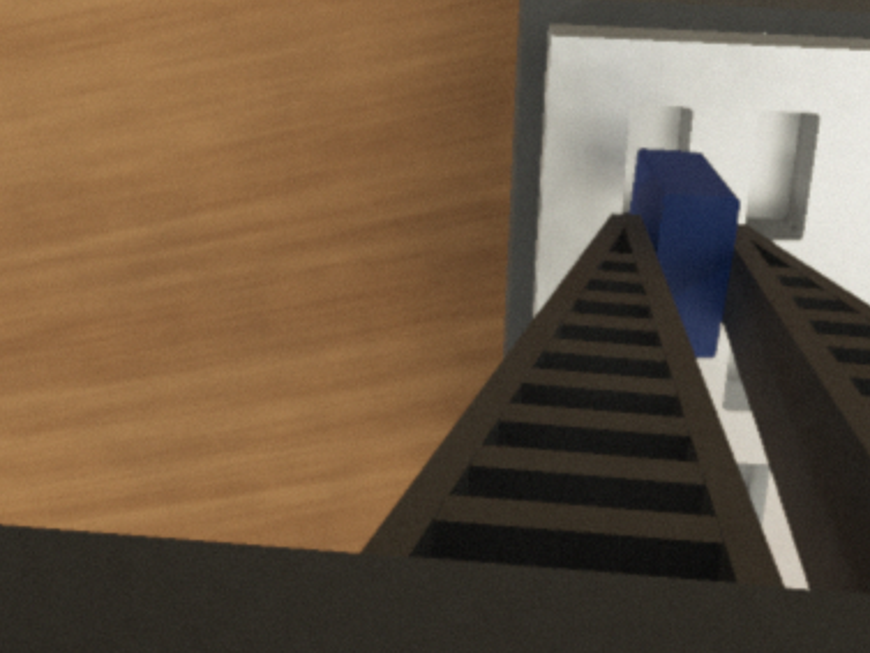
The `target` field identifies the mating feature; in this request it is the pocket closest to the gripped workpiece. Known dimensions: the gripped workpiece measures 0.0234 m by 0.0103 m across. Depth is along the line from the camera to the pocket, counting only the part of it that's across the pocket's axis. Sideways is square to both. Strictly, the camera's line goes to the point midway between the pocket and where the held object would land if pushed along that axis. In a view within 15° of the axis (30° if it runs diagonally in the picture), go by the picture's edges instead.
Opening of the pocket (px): [656, 171]
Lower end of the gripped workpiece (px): [660, 223]
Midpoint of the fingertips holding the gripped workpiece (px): [675, 248]
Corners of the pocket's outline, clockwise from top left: [630, 104], [694, 107], [680, 236], [620, 234]
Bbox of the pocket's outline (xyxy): [620, 104, 694, 236]
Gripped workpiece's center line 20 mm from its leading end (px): [687, 272]
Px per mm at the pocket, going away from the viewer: 5.3
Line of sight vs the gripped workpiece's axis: 22.4 deg
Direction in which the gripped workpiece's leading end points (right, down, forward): [-0.06, -0.33, 0.94]
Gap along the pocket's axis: 29.6 mm
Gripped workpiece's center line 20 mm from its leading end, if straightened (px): [680, 271]
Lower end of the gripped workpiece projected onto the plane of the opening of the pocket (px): [639, 168]

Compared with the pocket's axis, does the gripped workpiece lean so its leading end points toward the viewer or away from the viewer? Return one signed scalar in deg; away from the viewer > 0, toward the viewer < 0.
-1.5

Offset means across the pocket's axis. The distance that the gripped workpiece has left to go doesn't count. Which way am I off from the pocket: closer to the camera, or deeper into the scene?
Closer to the camera.

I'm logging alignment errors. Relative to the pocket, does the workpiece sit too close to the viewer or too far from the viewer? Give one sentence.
It sits too close to the viewer.

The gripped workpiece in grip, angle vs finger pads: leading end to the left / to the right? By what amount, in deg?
Left, 4.2 deg

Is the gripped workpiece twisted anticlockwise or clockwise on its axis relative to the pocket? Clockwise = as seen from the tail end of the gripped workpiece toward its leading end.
Clockwise

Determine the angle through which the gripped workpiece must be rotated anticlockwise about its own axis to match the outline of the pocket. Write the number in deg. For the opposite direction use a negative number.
2.3
